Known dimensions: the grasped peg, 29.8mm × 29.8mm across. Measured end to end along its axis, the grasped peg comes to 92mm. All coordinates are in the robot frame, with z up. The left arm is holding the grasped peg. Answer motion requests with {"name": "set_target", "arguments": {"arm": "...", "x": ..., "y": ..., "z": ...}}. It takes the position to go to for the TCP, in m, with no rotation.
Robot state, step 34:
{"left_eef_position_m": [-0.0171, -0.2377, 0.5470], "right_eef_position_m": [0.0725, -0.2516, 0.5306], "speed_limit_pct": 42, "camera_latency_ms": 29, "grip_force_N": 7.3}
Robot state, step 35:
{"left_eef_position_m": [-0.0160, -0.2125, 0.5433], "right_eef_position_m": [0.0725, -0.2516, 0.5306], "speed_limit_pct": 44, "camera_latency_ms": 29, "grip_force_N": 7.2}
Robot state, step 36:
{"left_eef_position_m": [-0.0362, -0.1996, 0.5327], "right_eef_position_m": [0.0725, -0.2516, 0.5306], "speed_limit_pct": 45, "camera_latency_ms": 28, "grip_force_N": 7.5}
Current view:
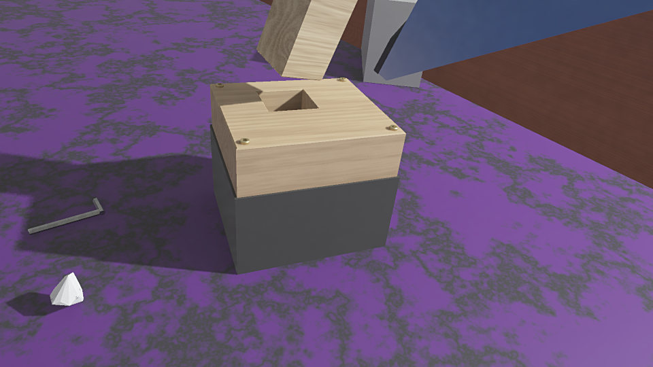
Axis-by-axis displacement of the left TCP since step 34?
[-0.0191, 0.0381, -0.0143]
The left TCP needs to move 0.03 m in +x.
{"name": "set_target", "arguments": {"arm": "left", "x": -0.0062, "y": -0.1996, "z": 0.5327}}
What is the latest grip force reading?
7.5 N
